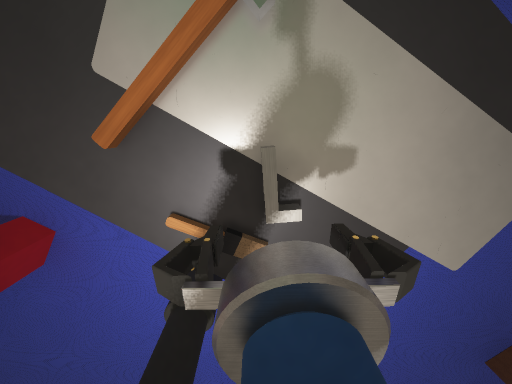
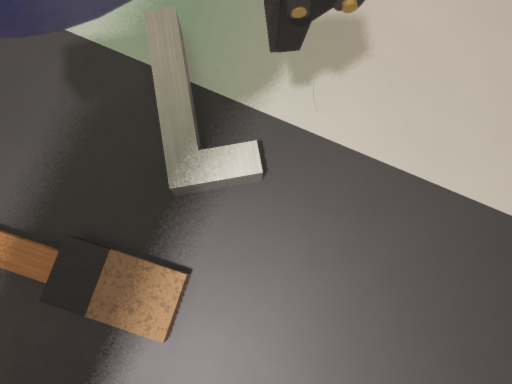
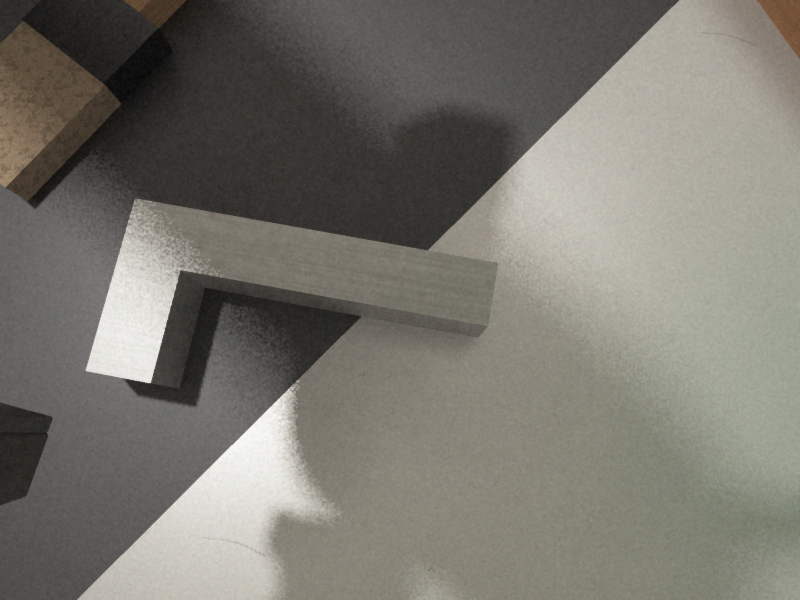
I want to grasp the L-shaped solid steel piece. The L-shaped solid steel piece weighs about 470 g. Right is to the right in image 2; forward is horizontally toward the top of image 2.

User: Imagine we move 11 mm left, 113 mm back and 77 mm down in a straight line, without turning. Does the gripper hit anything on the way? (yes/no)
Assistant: no
